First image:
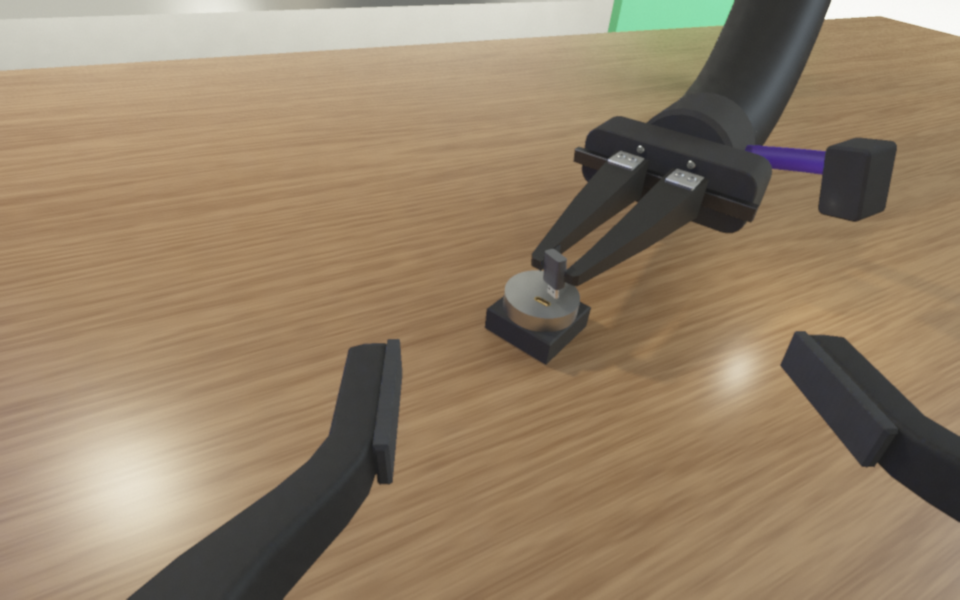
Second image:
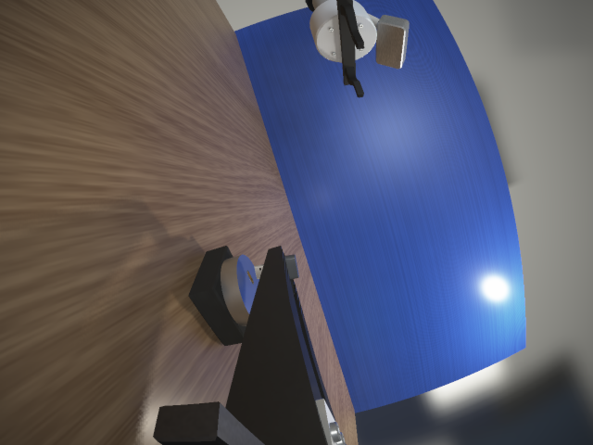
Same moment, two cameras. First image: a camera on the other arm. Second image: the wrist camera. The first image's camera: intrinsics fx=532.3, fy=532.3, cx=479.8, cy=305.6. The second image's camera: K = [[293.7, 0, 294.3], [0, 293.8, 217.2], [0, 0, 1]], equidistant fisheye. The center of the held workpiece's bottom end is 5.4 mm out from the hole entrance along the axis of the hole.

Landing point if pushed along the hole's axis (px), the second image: (247, 274)
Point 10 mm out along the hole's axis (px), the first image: (545, 287)

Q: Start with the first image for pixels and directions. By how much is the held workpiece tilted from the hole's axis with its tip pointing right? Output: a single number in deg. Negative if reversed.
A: 6

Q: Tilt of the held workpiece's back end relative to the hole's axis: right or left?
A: Left
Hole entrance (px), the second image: (250, 277)
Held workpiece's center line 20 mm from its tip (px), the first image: (555, 262)
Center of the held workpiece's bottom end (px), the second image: (255, 272)

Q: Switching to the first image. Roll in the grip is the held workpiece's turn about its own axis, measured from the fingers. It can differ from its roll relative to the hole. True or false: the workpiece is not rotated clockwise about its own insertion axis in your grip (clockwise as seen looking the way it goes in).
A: False

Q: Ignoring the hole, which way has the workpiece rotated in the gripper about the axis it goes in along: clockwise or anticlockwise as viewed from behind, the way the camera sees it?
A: clockwise
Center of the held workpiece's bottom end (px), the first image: (552, 294)
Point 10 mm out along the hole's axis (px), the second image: (265, 273)

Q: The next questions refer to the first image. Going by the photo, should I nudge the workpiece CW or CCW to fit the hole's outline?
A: Nudge it 24° CCW.
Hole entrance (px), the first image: (542, 301)

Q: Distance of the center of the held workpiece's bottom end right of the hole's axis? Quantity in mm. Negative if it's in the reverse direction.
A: 5

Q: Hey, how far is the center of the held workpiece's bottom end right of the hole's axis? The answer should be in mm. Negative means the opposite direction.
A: 5
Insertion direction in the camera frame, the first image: [-0.07, 0.76, 0.65]
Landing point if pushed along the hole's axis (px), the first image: (551, 302)

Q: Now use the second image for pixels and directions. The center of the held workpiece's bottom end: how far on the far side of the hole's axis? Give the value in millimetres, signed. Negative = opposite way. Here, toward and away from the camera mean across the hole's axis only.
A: -4

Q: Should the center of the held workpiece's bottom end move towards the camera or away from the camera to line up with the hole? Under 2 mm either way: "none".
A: Away
